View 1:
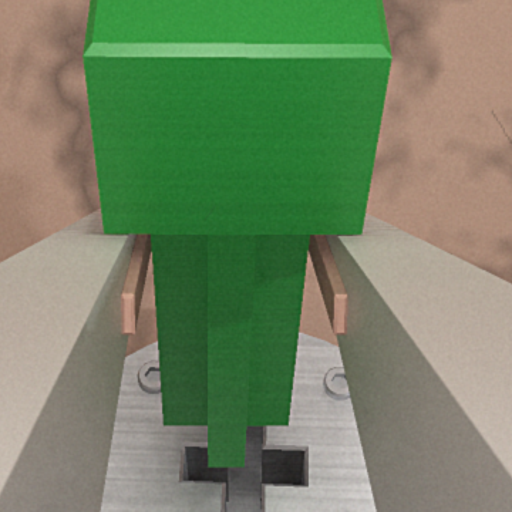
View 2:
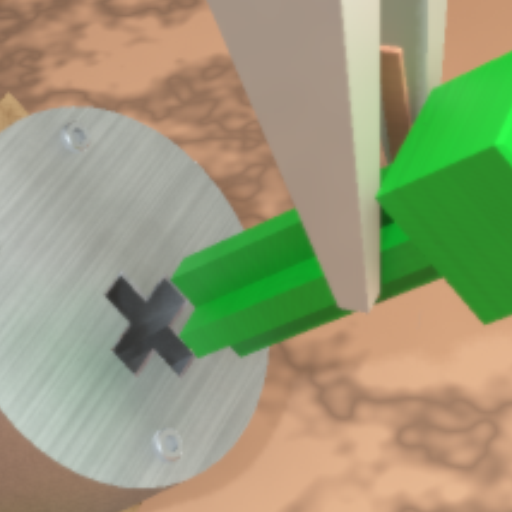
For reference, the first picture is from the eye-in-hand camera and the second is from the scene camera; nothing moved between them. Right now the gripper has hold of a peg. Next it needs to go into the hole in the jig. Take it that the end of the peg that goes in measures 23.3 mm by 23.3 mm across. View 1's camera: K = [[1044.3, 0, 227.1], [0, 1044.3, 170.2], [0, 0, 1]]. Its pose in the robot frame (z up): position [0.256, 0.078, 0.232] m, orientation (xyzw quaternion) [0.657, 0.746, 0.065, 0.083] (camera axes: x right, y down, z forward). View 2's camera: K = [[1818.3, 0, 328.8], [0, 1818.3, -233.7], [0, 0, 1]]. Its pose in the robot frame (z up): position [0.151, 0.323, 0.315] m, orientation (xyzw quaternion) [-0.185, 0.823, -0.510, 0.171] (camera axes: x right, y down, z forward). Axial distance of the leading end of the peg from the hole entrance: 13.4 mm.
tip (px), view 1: (225, 409)
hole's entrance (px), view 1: (244, 464)
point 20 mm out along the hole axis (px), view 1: (244, 419)
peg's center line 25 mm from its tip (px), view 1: (227, 335)
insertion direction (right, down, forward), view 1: [0.01, 0.62, 0.79]
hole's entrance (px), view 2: (151, 324)
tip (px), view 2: (211, 308)
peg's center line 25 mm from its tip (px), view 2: (290, 274)
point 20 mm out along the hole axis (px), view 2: (207, 291)
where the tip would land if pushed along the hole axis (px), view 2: (174, 329)
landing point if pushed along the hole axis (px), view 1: (226, 439)

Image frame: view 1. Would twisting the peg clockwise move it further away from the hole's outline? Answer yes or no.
No

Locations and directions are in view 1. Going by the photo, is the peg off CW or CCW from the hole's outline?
It's off 3° CCW.

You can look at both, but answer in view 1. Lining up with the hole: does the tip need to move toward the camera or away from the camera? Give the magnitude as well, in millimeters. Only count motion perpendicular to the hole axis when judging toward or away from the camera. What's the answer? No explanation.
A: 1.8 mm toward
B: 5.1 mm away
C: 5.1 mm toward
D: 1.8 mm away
C

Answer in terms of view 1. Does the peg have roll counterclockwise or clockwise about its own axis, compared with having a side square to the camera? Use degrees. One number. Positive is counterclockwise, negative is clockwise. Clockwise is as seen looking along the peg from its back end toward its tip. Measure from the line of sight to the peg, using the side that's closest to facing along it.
1

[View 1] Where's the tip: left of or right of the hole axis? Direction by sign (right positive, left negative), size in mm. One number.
-3.4

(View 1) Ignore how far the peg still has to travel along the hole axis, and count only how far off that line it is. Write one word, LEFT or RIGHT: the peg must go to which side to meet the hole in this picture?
RIGHT

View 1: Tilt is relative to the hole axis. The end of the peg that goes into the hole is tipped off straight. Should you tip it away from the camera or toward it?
away

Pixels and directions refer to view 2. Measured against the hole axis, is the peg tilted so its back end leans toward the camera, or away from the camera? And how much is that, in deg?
0 deg
